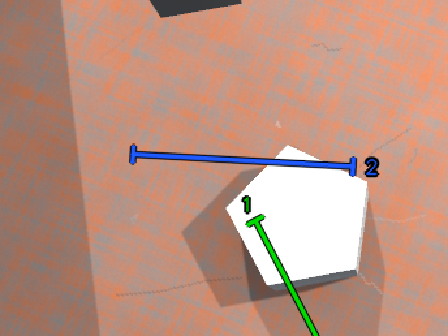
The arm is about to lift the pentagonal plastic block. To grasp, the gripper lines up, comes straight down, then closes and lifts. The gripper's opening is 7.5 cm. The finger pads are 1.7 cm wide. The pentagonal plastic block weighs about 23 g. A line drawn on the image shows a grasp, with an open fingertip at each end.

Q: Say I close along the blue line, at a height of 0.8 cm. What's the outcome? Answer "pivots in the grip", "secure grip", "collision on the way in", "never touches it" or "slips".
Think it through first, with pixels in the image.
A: Open fingertips: (133, 154) and (352, 166)
Way in: a finger hits the pentagonal plastic block at (351, 174).
Answer: collision on the way in
